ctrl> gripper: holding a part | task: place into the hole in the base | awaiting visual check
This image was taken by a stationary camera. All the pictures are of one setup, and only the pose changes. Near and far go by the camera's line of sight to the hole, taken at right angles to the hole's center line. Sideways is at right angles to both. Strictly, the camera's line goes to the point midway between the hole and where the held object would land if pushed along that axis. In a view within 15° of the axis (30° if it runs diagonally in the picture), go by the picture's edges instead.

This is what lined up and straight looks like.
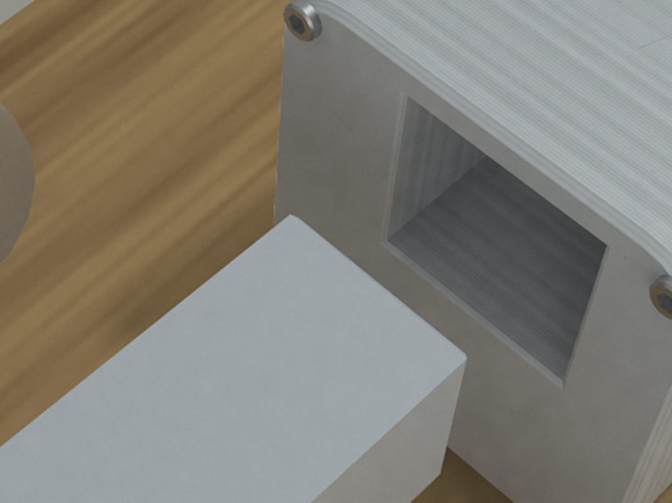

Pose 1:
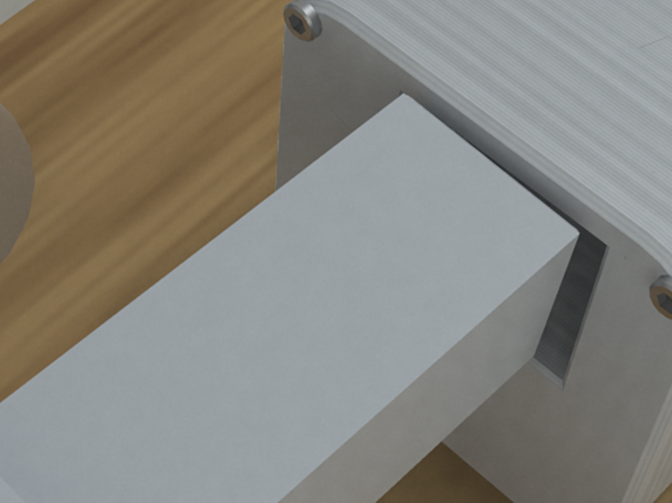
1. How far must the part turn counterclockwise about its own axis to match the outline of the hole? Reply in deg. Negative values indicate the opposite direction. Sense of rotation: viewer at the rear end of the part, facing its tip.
2.1
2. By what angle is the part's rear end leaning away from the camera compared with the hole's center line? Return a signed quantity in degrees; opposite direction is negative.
-0.5
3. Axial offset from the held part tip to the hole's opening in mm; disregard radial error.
2.3 mm

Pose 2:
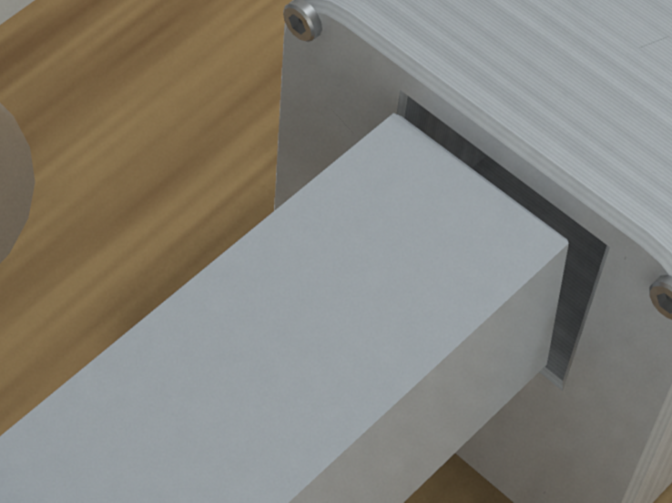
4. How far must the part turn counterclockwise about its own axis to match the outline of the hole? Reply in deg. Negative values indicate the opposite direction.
-2.2
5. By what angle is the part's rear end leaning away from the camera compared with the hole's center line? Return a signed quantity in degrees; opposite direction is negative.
3.5
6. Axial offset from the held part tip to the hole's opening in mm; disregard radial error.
2.2 mm

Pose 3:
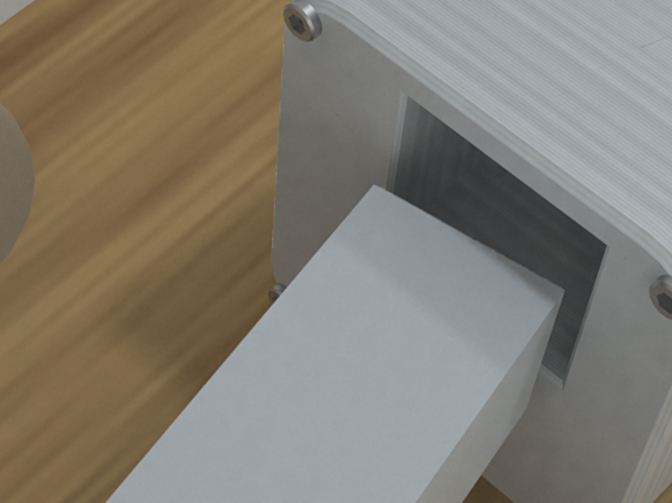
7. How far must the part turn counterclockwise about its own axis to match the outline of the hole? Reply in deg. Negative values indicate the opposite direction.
0.0
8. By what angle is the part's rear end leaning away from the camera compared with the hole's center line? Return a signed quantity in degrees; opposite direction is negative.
-5.7
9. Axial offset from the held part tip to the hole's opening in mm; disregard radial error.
3.5 mm

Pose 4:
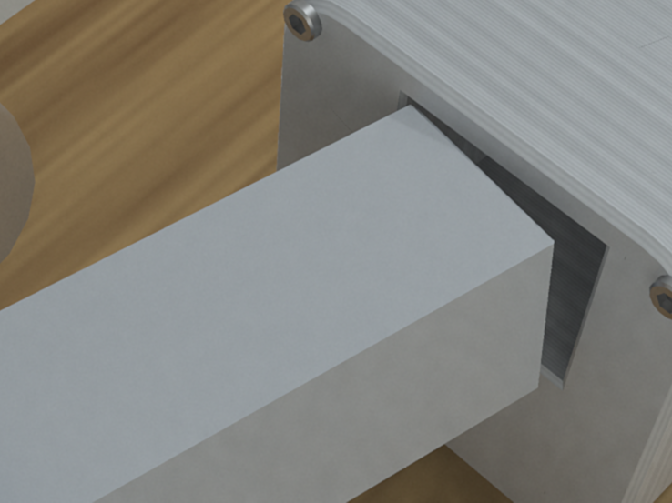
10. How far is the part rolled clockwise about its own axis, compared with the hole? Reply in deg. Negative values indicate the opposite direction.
-7.4
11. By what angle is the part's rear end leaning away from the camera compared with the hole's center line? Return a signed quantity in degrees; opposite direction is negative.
4.9
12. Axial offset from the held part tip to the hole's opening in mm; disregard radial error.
3.6 mm

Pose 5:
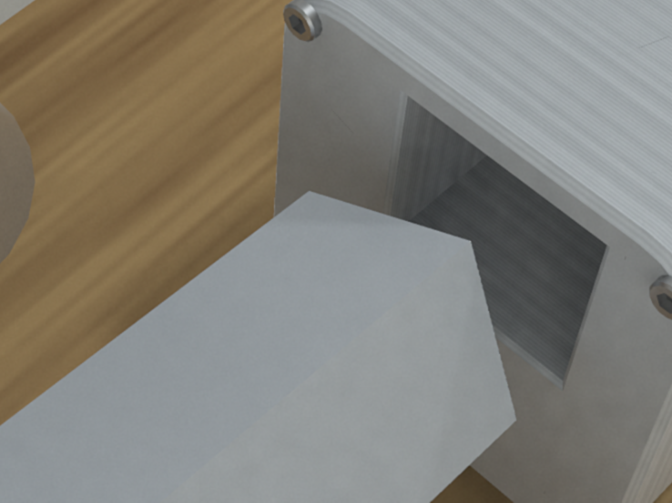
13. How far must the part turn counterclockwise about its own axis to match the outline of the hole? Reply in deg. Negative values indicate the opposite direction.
-27.8
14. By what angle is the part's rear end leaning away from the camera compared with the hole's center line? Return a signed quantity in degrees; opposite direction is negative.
-3.5
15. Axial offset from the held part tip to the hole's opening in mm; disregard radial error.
11.6 mm

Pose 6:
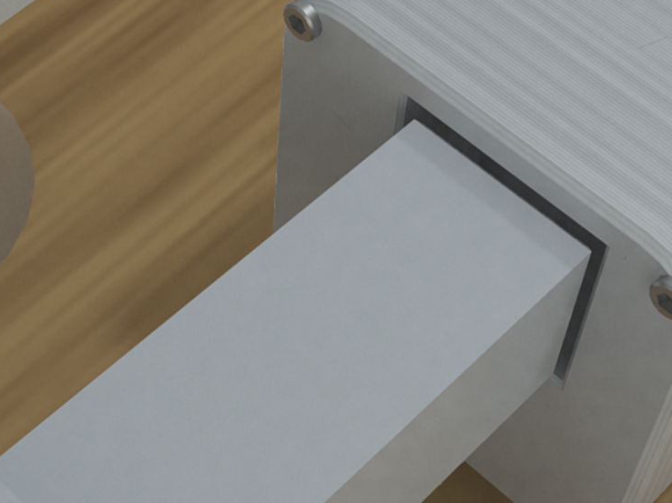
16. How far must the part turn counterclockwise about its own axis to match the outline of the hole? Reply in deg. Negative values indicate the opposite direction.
0.0
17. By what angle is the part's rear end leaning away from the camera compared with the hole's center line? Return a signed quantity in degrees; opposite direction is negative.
-0.2
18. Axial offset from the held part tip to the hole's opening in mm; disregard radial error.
0.8 mm

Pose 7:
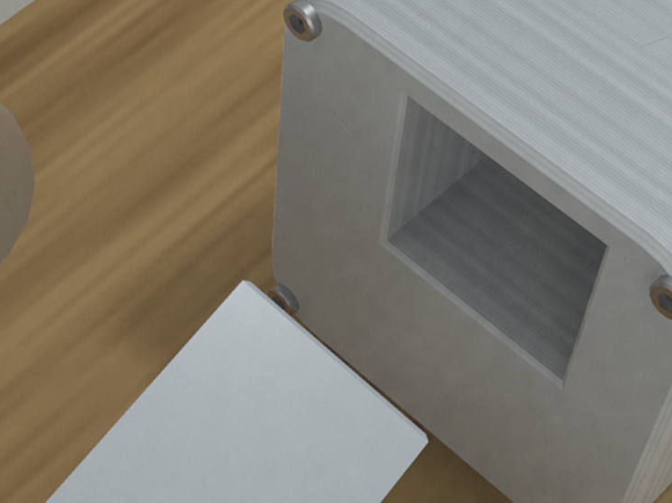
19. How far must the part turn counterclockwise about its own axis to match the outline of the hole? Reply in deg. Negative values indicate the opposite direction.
19.8
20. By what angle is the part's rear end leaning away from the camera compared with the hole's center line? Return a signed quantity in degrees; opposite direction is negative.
6.7
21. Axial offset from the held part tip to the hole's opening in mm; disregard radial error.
33.6 mm
